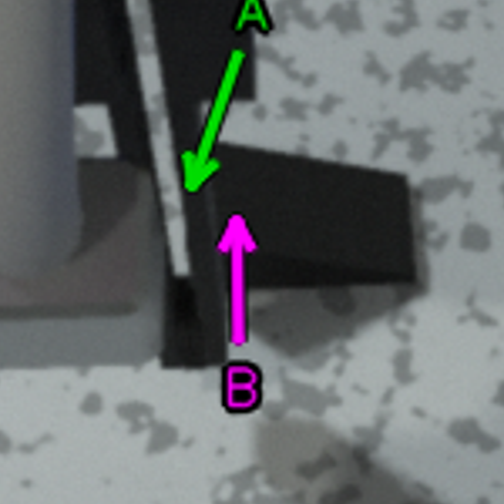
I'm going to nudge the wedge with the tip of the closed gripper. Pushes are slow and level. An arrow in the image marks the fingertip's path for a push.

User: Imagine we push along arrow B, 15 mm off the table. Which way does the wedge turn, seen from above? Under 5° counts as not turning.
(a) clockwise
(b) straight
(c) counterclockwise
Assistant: a
